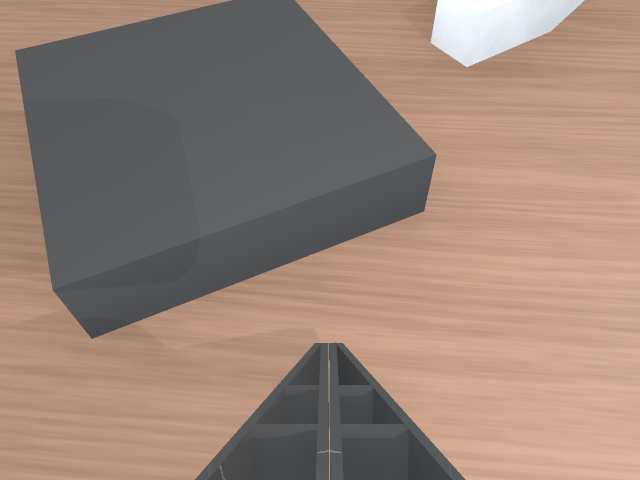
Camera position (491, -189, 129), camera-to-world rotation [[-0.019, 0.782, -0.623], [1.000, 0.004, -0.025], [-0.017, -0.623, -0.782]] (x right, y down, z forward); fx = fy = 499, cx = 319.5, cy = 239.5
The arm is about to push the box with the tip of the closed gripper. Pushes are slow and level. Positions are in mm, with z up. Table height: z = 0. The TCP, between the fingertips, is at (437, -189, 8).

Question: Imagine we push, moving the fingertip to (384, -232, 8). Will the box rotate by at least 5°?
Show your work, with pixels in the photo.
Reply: The push goes from (328, 368) to (199, 212).
In the photo, it goes mostly up.
The center of mass is at (208, 126). Projected to the push's height, it's at (210, 137).
The push's line passes left of the center of mass.
Pushing up, left of the center of mass, turns it clockwise.
Answer: Yes.
